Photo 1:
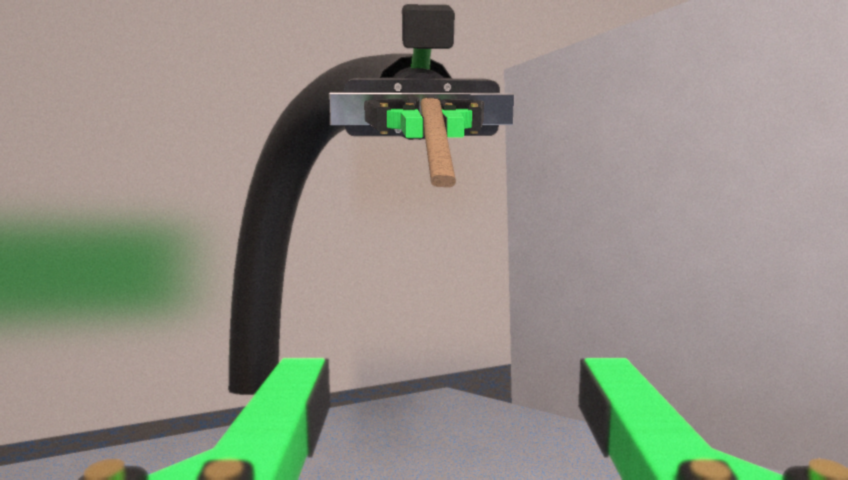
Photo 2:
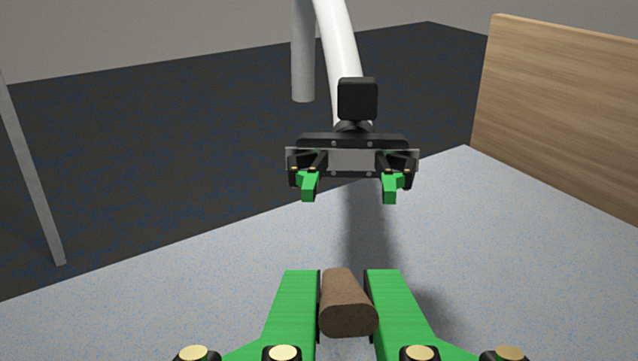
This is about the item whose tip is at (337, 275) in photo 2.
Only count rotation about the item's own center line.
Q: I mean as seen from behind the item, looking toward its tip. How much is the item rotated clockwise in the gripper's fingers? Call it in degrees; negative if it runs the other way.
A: -4
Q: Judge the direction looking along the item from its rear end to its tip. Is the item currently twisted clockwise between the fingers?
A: no
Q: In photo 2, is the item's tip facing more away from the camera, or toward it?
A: away
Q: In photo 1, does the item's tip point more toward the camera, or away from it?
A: toward
